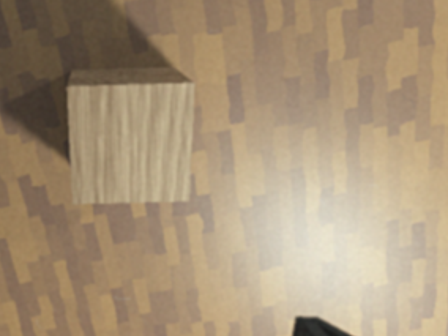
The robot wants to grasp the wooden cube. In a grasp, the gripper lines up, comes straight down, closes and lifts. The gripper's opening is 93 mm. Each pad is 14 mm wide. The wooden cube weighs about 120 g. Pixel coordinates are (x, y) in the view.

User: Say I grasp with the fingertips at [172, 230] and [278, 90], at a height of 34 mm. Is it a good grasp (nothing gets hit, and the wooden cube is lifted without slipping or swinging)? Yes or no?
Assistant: No
